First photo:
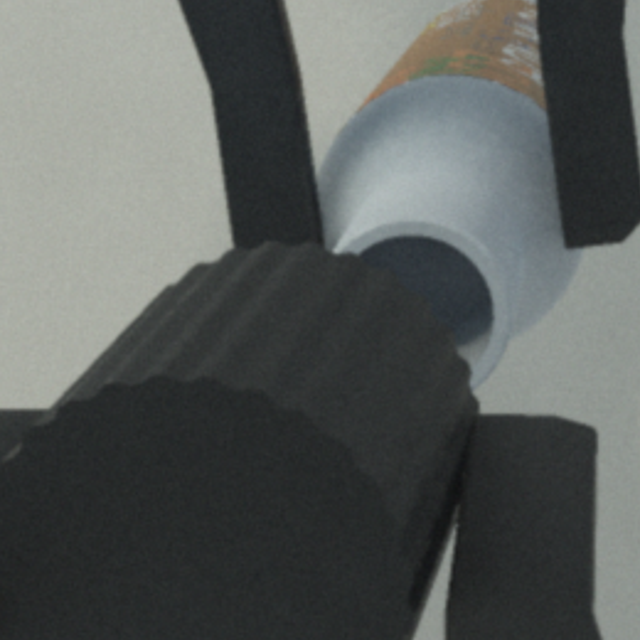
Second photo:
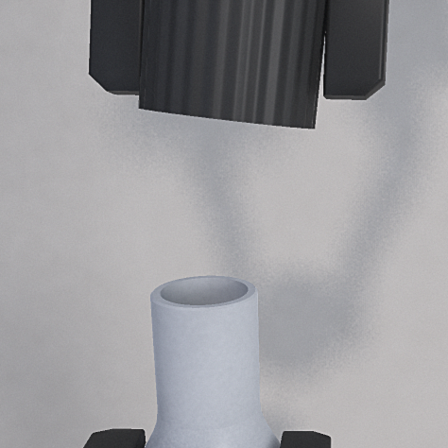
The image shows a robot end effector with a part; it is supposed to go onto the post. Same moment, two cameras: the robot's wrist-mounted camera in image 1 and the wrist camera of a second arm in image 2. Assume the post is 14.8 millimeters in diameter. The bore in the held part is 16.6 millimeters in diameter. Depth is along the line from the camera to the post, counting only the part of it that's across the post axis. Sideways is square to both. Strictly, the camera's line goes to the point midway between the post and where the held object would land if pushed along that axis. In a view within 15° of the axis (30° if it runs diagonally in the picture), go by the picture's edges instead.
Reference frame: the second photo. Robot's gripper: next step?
Swing the part's tail end 6.7° left and 3.2° towards the camera, pivoting on its leading end. Move the part 4 mm left and 2 mm away from the camera. Then slide it straight on.

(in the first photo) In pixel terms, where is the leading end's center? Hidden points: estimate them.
(297, 417)

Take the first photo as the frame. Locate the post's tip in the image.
(412, 314)

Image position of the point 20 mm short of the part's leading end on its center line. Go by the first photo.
(193, 584)

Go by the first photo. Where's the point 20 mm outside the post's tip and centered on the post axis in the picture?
(377, 403)

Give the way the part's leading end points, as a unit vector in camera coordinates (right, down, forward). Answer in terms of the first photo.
[0.08, -0.21, 0.98]

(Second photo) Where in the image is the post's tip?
(204, 290)

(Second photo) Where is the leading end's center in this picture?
(228, 118)

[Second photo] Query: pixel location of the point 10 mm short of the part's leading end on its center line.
(235, 39)

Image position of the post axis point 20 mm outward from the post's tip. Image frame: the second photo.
(198, 147)

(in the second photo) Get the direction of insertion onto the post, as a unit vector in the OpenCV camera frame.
[-0.01, 0.96, 0.27]

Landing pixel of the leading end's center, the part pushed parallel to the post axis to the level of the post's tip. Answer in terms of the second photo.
(233, 293)

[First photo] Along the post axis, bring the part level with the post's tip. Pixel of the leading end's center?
(353, 308)

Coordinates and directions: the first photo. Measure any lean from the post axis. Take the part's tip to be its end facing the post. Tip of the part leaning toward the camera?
Yes

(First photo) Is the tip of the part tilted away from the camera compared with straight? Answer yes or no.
no
